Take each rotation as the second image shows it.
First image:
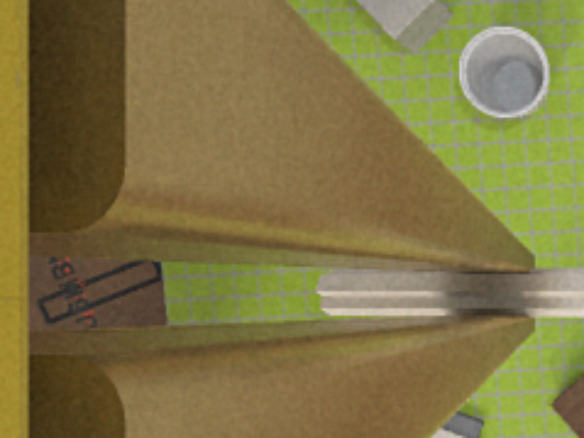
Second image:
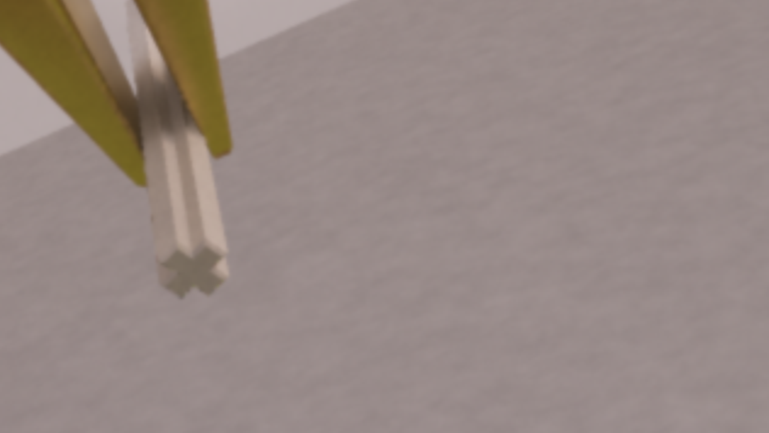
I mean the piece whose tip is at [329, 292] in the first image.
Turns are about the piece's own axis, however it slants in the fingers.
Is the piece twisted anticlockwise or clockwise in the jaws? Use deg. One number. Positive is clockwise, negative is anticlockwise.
-26
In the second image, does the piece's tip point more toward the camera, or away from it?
toward
